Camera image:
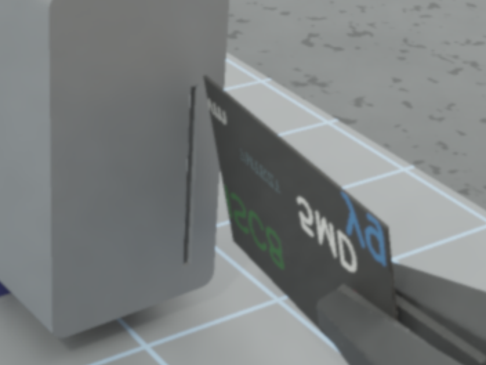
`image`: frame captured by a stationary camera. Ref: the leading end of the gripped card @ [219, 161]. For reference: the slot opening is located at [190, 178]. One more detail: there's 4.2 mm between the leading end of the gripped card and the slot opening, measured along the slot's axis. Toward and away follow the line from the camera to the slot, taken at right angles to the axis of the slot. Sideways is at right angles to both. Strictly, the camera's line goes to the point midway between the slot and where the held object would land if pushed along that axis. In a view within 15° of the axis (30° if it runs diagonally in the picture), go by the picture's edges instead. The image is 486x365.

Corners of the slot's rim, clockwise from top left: [192, 91], [197, 90], [189, 260], [184, 262]
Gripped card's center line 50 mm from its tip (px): [313, 248]
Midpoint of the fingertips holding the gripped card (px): [350, 288]
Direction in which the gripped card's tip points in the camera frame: [-0.49, -0.39, 0.78]
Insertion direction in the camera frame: [-0.63, -0.36, 0.69]
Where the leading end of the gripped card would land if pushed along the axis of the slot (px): [210, 155]
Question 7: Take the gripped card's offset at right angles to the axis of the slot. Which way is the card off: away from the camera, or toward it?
away
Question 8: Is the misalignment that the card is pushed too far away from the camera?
Yes
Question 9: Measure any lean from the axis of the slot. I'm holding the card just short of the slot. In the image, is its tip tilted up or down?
Up
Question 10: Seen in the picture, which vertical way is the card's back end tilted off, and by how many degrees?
Down, 6°
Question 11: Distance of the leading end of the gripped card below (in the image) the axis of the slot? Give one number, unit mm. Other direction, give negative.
-8.5
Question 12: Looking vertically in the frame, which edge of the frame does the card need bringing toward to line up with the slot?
The bottom edge
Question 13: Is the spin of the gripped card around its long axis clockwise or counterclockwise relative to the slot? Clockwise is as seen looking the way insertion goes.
Counterclockwise
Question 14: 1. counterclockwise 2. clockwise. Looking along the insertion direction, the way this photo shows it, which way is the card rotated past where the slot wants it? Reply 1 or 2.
1
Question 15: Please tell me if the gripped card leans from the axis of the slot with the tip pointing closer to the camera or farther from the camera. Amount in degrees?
Farther, 7°
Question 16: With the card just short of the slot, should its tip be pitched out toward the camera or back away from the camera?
Out toward the camera
